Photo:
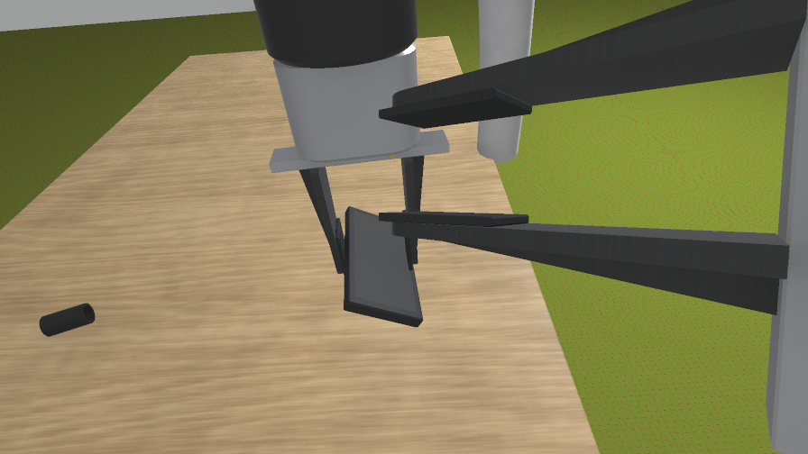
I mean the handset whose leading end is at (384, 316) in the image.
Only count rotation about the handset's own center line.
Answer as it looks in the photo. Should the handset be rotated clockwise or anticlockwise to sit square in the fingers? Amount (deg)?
Anticlockwise, 31 degrees
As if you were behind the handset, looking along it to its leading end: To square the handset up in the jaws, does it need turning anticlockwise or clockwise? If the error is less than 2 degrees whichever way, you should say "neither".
Clockwise
